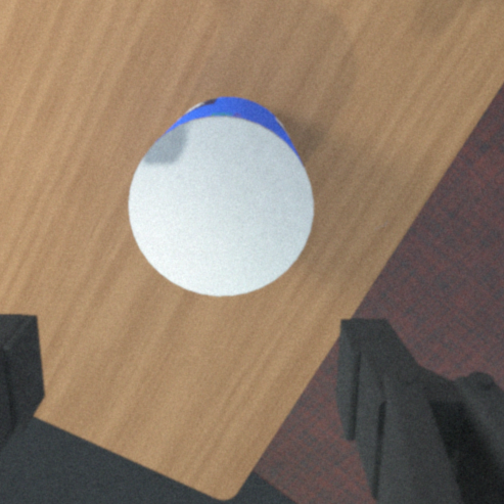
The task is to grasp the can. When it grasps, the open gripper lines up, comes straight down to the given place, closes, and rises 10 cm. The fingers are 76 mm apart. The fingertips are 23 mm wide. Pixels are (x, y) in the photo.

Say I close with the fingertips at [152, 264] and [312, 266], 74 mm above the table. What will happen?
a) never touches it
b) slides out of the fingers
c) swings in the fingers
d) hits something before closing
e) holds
b
